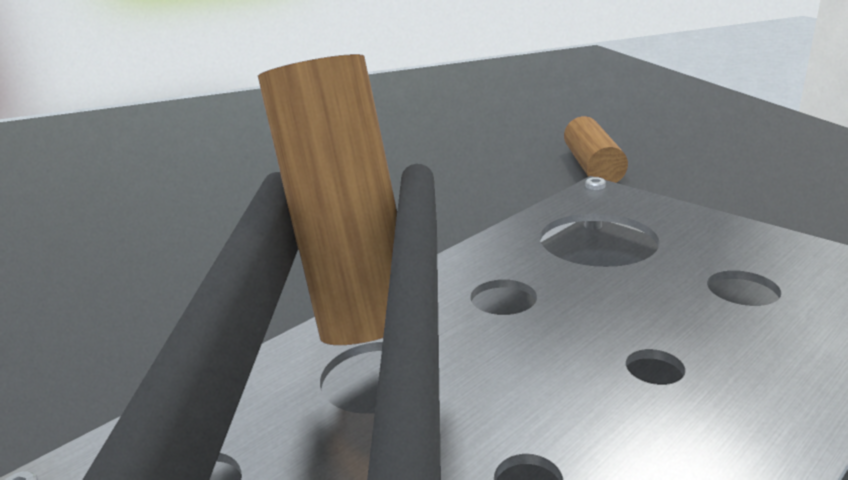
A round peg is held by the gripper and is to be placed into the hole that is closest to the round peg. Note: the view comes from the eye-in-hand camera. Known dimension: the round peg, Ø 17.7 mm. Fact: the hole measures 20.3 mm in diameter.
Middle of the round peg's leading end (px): (369, 326)
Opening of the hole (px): (375, 375)
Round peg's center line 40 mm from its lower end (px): (318, 97)
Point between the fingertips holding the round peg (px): (351, 203)
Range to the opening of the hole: 12.3 cm
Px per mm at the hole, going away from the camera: 3.5
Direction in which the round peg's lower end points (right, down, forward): [0.20, 0.97, 0.16]
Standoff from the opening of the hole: 10.5 mm
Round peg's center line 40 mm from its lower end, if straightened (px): (341, 101)
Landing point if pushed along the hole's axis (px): (375, 373)
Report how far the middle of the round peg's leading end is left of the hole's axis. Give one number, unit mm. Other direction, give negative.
0.0
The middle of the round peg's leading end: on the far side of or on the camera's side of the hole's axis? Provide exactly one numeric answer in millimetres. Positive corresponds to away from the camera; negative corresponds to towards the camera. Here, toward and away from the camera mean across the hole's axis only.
0.3
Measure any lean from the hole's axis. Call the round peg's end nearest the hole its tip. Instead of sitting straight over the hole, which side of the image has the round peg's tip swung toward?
Right
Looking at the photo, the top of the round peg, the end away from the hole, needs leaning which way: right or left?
right
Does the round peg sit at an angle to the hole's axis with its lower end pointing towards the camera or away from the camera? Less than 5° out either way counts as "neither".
Towards
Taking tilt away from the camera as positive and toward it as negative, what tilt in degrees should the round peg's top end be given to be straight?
-18°
